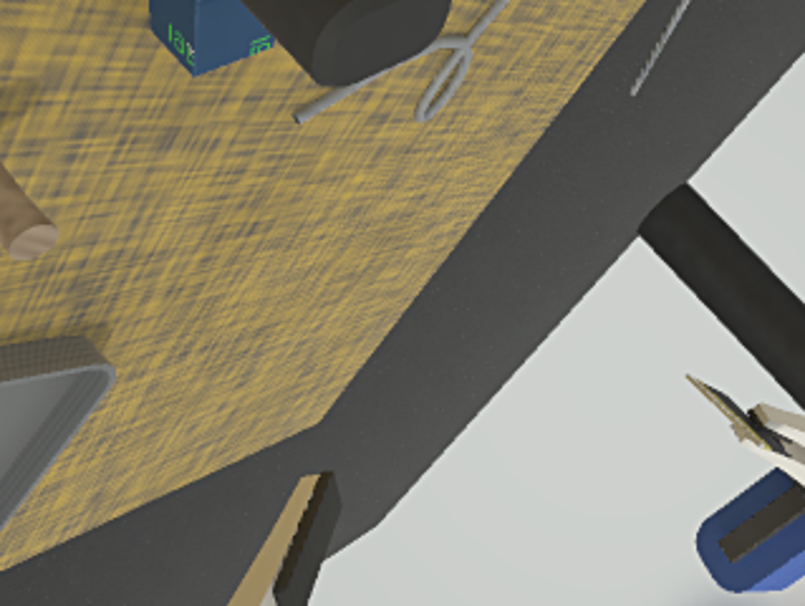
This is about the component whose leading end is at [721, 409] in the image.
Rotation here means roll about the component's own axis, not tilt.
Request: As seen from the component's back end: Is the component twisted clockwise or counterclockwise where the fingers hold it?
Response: Clockwise

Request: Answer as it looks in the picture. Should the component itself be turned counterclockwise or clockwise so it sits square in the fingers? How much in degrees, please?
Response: Clockwise, 11°

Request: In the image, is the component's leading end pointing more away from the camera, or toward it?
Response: Toward

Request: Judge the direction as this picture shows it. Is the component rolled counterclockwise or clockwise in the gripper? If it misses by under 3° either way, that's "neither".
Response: Counterclockwise
